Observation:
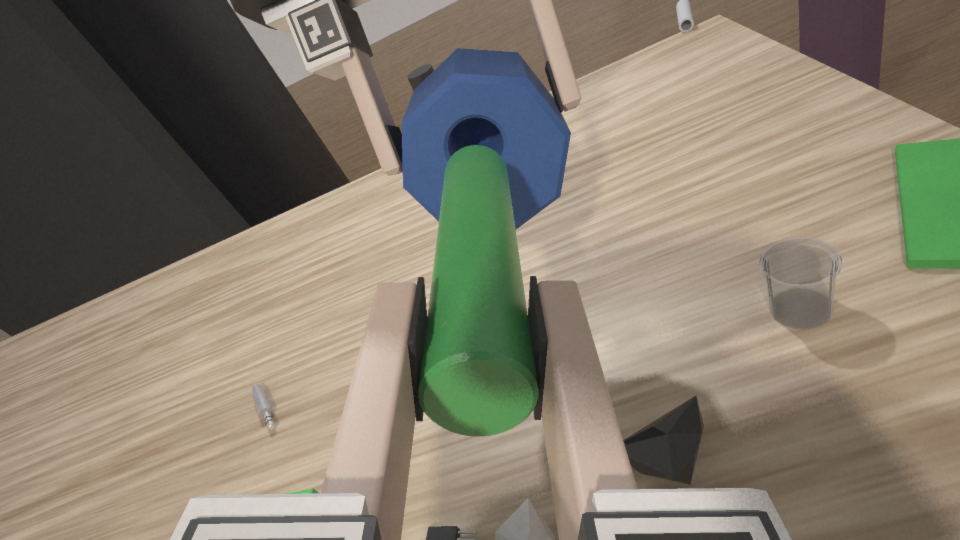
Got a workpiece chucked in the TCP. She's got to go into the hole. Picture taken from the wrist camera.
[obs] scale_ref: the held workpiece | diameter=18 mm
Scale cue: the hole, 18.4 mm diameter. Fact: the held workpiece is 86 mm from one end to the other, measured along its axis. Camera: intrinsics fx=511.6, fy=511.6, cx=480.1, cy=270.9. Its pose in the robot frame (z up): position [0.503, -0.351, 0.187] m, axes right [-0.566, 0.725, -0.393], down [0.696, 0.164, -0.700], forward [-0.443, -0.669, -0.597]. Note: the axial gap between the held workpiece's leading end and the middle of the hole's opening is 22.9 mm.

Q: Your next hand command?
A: It's lined up and straight, so slide it straight in.
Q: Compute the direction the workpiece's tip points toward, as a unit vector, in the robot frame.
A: [-0.75, -0.66, -0.11]
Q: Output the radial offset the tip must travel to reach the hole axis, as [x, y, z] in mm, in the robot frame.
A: [0.0, 0.0, 0.0]
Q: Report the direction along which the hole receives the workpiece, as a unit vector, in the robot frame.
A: [-0.75, -0.66, -0.11]
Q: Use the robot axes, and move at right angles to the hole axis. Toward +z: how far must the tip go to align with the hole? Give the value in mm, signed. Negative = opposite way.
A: 0.0
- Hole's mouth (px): (475, 146)
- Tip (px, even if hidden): (476, 174)
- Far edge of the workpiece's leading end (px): (476, 200)
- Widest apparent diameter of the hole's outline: 56 px
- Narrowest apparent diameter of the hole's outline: 54 px
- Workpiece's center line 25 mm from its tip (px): (476, 213)
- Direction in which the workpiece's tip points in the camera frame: [-0.01, -0.55, 0.84]
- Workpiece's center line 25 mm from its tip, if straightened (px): (476, 213)
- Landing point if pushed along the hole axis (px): (475, 146)
